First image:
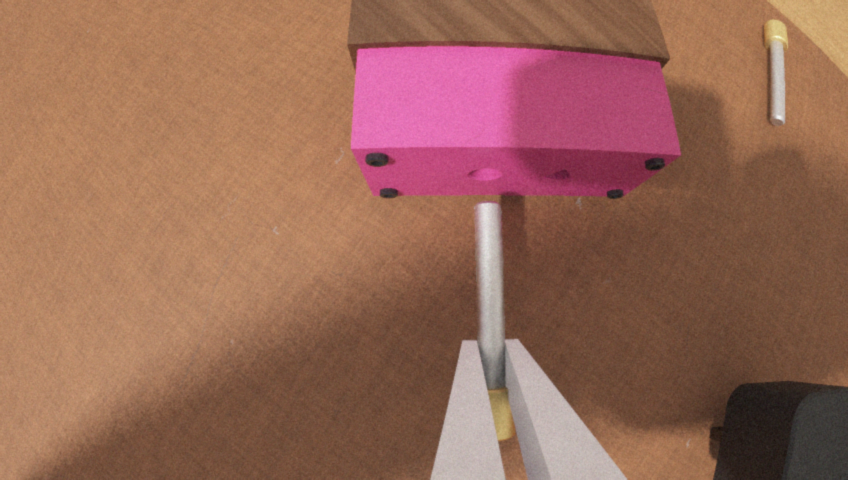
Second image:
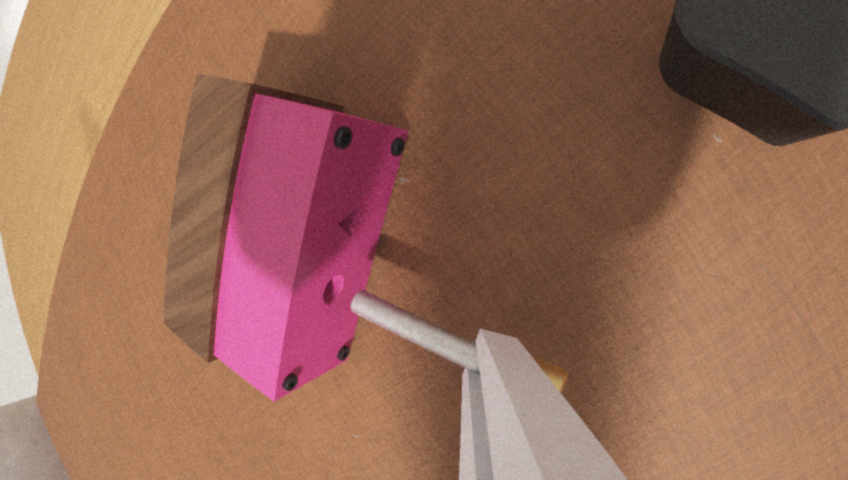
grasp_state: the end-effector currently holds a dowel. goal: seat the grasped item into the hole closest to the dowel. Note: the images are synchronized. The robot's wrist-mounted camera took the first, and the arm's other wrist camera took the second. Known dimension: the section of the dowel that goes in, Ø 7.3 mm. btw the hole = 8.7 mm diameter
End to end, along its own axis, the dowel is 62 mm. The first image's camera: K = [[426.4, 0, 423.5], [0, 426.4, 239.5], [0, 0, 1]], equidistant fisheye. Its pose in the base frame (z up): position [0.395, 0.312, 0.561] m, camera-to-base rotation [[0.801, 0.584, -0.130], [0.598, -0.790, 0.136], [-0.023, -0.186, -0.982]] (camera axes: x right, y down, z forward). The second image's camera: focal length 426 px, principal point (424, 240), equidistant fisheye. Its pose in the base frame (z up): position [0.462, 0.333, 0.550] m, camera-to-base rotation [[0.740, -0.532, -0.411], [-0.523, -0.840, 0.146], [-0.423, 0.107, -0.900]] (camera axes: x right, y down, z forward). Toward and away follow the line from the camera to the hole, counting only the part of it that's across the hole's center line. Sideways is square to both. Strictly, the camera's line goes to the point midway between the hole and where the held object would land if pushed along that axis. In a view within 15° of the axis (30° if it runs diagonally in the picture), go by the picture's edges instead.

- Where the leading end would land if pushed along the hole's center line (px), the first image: (486, 175)
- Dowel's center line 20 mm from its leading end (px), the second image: (415, 329)
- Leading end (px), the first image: (487, 203)
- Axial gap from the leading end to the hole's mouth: 8.1 mm
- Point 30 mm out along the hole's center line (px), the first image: (488, 284)
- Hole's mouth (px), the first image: (485, 174)
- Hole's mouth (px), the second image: (333, 289)
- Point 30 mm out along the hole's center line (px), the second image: (420, 333)
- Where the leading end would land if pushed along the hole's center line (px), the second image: (334, 288)
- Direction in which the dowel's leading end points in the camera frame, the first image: [-0.01, -0.98, 0.18]
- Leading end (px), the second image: (356, 299)
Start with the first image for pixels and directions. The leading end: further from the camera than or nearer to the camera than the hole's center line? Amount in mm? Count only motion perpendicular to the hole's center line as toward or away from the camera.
0.5 mm further
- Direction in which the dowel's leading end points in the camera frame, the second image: [-0.86, -0.35, 0.36]
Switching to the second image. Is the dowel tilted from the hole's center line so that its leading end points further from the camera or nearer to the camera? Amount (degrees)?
0 degrees
